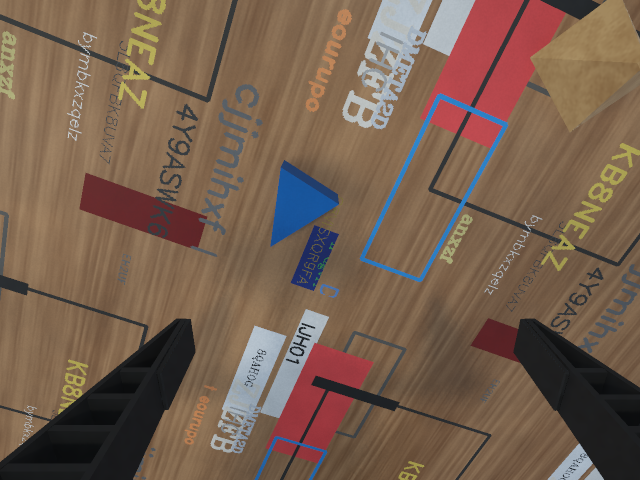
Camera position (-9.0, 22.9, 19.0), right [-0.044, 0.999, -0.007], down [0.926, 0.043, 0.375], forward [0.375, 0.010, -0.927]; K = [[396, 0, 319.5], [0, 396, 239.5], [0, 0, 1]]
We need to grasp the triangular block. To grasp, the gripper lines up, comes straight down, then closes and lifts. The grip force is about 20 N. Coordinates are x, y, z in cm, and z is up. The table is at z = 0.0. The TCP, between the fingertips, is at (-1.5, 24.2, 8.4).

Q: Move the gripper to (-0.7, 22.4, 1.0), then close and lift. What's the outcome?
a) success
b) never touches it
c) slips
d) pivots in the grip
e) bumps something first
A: b

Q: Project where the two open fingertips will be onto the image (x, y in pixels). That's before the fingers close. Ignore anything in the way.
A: (202, 260) and (408, 260)

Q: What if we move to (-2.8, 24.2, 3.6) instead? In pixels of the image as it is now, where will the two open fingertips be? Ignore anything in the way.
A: (225, 242) and (471, 242)

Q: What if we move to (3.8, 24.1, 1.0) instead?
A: (240, 335) and (429, 335)

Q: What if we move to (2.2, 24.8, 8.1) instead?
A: (221, 416) and (505, 416)

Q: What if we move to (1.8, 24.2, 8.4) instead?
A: (200, 415) and (494, 415)

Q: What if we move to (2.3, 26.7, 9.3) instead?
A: (268, 448) and (576, 449)

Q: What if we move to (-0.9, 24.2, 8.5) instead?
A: (194, 352) and (512, 353)

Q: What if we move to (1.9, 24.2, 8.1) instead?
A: (203, 410) and (490, 410)
